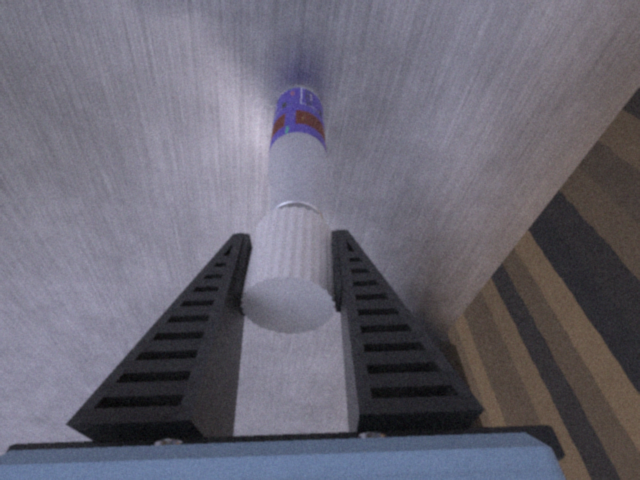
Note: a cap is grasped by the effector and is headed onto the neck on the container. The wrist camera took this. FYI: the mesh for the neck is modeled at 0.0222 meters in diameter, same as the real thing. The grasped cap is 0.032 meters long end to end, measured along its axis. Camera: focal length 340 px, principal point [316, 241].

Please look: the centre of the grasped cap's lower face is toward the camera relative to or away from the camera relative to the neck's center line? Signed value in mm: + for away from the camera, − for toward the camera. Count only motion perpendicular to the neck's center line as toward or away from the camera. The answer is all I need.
-4.1

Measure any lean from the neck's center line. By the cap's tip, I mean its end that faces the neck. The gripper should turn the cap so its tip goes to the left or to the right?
So the tip goes to the left.

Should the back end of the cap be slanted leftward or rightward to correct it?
It should be slanted rightward.

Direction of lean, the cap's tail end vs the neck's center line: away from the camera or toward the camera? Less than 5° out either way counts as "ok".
ok

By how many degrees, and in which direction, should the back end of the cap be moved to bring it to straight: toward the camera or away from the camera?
2.8°, away from the camera

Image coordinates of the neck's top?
[296, 223]

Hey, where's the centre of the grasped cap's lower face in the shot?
[294, 237]

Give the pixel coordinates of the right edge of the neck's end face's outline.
[322, 224]

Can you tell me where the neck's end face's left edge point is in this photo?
[269, 222]

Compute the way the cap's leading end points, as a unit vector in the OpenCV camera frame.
[0.01, -0.67, 0.74]

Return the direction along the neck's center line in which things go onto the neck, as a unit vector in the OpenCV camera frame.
[-0.02, -0.71, 0.71]

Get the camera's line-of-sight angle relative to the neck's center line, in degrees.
41.8°

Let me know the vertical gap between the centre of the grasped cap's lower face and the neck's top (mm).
12.2 mm

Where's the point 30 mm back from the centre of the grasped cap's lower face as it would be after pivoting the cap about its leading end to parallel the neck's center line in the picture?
[291, 305]

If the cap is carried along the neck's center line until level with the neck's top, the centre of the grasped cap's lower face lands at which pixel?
[294, 215]
